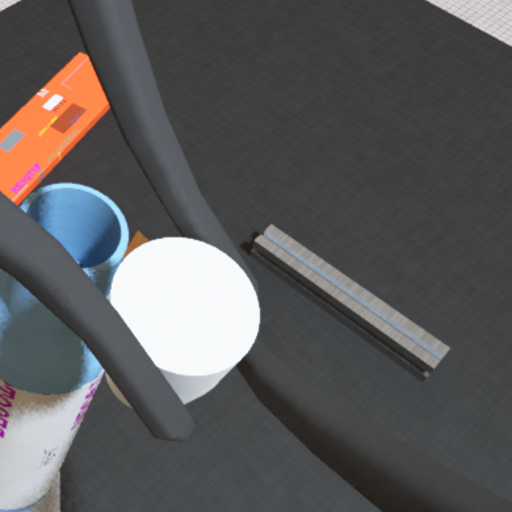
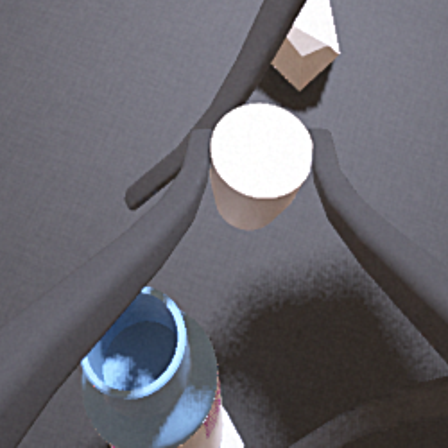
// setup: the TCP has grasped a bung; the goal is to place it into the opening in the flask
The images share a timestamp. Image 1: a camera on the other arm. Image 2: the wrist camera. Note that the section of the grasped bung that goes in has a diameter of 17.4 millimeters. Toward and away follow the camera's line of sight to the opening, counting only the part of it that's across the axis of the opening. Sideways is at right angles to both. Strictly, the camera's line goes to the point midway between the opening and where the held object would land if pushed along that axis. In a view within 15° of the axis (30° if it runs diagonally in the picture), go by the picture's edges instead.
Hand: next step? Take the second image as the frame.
Tilt the bung's rear end 6° to the left, pivoting on its leading end. Shift the bung 27.3 mm to the left and 19.6 mm toward the viewer. Then slide it straight in.
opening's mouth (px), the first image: (72, 226)
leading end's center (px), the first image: (149, 368)
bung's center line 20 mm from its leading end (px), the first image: (180, 311)
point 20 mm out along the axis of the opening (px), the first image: (93, 155)
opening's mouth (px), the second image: (132, 339)
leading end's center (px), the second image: (248, 198)
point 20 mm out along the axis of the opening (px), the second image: (118, 311)
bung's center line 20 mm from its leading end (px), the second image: (260, 154)
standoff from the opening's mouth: 10.9 mm
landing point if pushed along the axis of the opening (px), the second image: (247, 217)
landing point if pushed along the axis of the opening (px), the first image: (133, 398)
